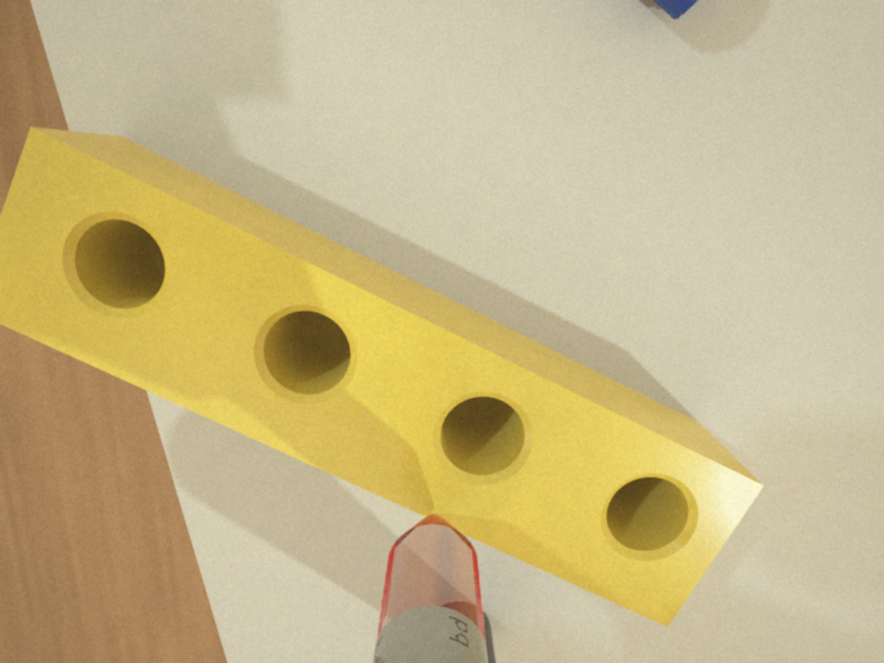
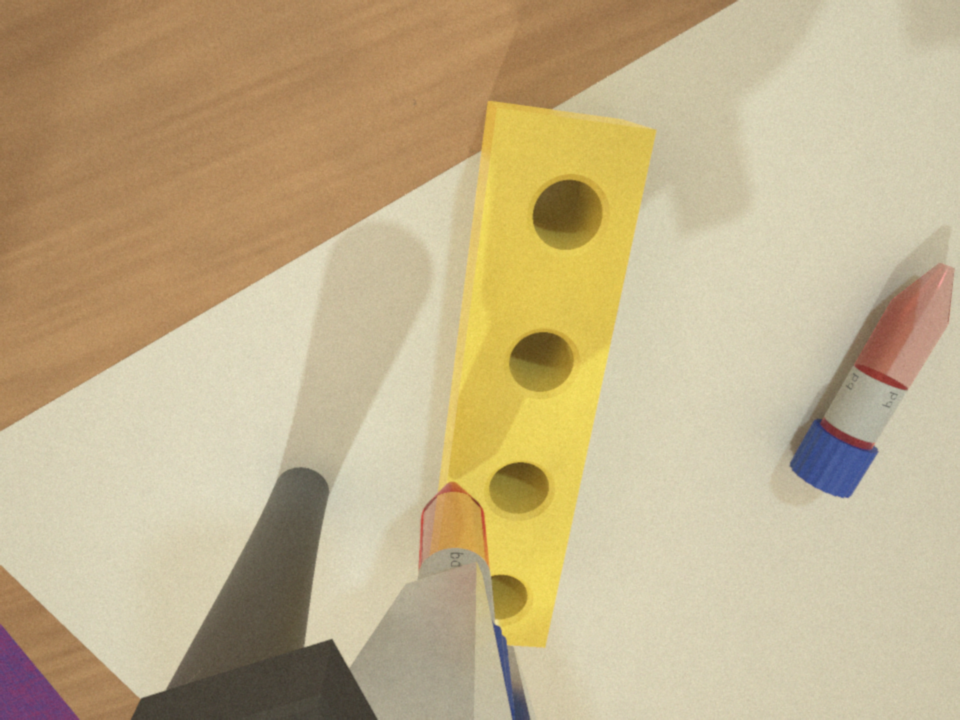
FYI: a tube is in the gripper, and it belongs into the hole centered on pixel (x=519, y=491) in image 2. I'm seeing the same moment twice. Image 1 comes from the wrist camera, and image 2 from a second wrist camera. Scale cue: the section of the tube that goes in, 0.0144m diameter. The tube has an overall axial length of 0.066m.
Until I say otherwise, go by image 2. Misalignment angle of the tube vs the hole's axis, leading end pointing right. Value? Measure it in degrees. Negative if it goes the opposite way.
0
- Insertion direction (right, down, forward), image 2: [-0.05, -0.38, 0.92]
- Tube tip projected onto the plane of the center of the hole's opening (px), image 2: (452, 481)
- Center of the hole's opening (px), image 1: (482, 439)
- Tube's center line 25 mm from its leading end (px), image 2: (453, 553)

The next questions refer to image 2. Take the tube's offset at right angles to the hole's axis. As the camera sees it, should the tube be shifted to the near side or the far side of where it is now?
the far side

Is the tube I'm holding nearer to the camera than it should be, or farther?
It's nearer than it should be.
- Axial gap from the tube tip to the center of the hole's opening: 3 mm
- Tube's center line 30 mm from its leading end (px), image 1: (431, 640)
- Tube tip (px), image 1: (433, 522)
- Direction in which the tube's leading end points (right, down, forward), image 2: [-0.05, -0.38, 0.92]
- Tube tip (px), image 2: (452, 487)
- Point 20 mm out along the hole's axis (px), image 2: (528, 541)

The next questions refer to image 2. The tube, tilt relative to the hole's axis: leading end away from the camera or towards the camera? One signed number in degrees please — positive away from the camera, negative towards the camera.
0
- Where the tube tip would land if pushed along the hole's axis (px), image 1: (434, 514)
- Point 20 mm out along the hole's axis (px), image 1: (491, 493)

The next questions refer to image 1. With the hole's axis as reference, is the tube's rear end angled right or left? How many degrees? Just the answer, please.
0°

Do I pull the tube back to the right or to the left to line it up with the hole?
right
